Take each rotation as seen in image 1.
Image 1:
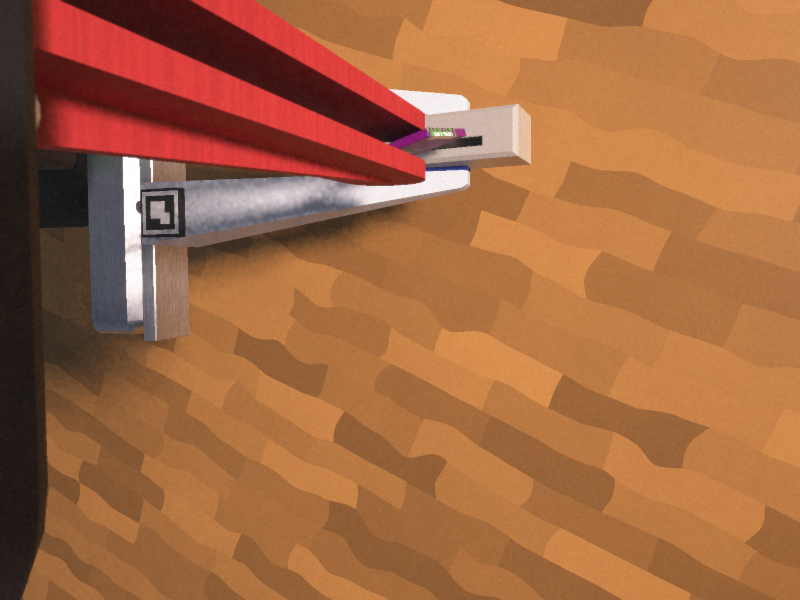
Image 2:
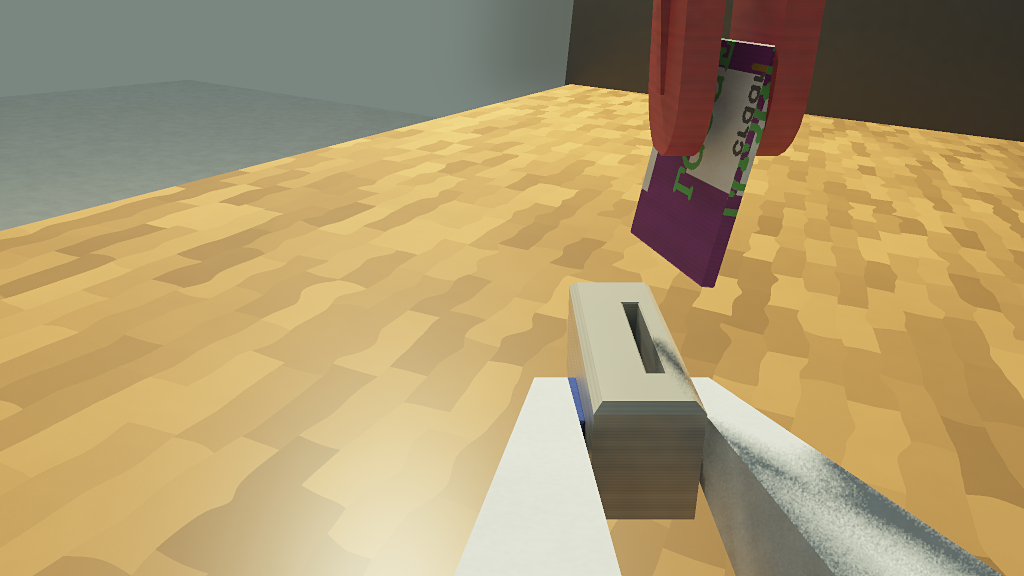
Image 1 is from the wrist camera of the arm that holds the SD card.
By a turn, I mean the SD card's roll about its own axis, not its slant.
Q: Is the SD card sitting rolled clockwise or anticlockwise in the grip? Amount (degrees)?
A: Anticlockwise, 15°
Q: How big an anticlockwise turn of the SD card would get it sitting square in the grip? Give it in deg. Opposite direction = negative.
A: -15
